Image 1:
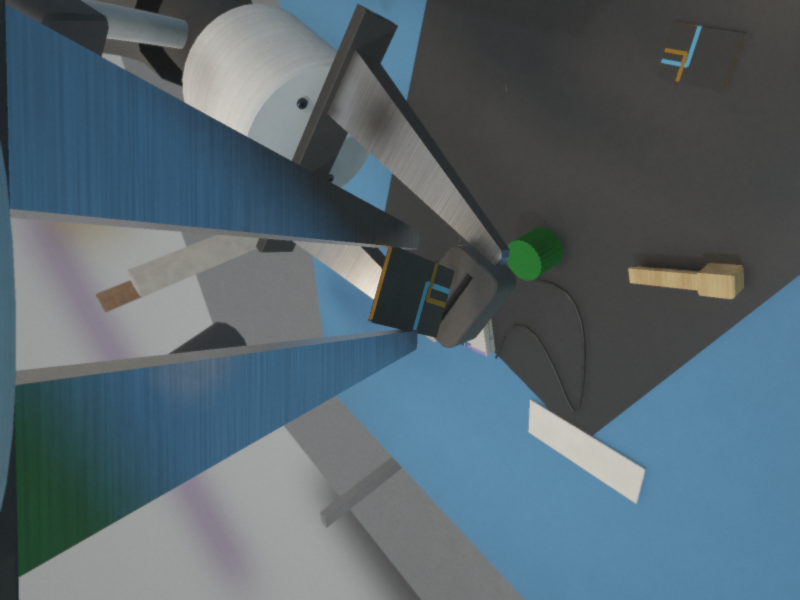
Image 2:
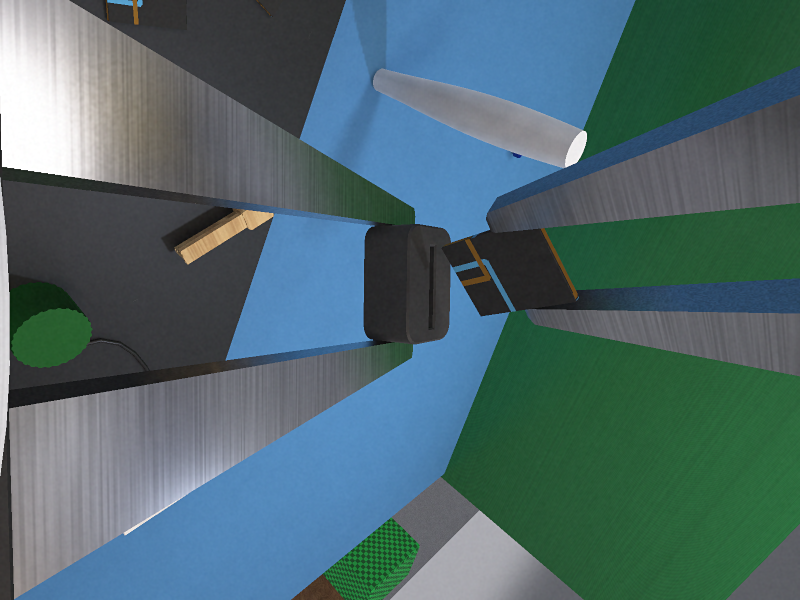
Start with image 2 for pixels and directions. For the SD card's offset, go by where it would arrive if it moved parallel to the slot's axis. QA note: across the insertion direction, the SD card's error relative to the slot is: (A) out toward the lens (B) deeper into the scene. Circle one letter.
B
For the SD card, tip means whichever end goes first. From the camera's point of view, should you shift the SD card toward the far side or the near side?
The near side
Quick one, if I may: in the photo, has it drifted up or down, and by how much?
Up, 2.0 mm
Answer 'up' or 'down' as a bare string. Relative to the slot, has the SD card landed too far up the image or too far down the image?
up
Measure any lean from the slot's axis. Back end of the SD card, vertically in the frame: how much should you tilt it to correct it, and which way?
11°, down
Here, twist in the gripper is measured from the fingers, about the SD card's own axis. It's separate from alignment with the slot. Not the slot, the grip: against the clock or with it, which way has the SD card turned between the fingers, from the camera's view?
with
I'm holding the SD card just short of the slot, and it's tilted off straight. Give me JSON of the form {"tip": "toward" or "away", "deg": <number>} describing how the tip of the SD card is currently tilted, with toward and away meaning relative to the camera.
{"tip": "away", "deg": 16}
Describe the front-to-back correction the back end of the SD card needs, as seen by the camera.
Leaning away from the camera
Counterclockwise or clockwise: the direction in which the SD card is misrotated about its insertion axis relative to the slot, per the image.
counterclockwise
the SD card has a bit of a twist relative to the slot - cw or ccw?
ccw
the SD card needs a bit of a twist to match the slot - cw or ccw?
cw
